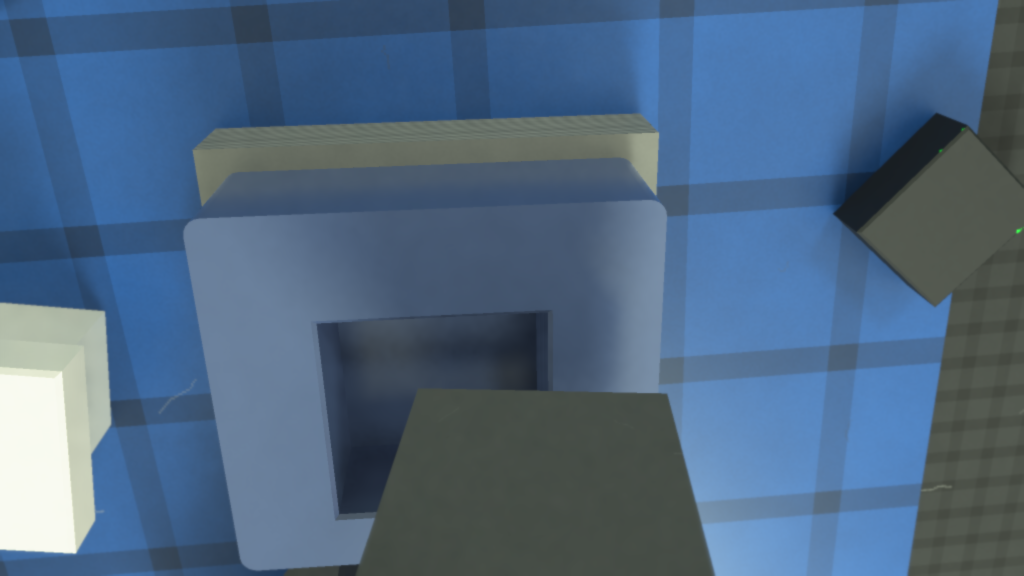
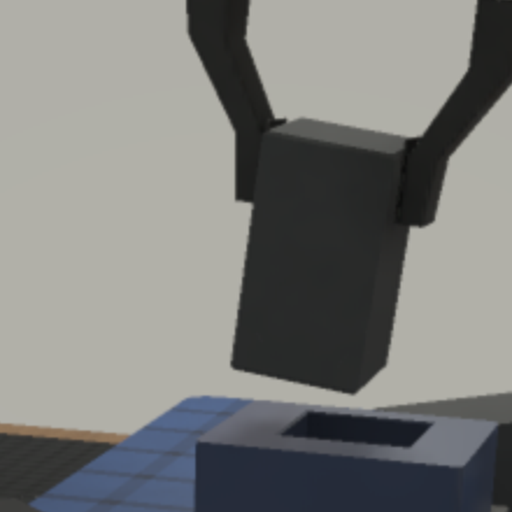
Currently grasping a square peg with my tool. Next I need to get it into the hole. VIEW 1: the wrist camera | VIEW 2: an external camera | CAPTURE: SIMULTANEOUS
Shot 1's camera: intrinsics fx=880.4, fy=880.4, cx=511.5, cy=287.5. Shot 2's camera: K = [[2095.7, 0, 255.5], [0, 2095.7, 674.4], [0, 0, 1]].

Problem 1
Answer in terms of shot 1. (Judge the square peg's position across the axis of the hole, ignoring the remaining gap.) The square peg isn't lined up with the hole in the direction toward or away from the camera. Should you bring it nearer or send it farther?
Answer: Nearer
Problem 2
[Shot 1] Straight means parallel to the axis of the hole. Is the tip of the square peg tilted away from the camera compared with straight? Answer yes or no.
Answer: yes
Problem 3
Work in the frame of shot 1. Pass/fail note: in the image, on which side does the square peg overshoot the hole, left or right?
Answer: Right
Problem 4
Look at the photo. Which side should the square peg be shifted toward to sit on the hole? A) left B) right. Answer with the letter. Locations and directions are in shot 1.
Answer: A
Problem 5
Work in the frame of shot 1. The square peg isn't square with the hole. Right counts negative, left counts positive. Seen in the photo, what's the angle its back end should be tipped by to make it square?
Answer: -6°
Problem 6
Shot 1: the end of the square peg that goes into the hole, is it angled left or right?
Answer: right
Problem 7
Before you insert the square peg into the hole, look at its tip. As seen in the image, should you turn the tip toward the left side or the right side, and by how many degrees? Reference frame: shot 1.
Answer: The left side, 6 degrees
